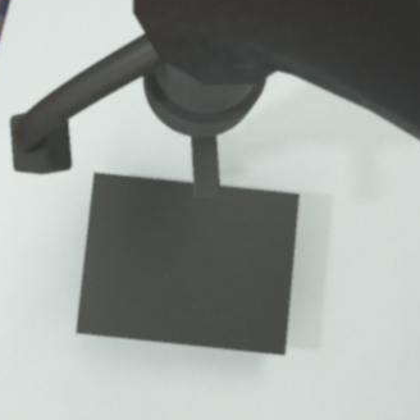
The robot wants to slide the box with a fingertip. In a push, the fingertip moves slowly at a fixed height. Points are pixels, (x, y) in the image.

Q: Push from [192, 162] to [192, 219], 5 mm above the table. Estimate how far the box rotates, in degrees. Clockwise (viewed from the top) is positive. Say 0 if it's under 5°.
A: 0
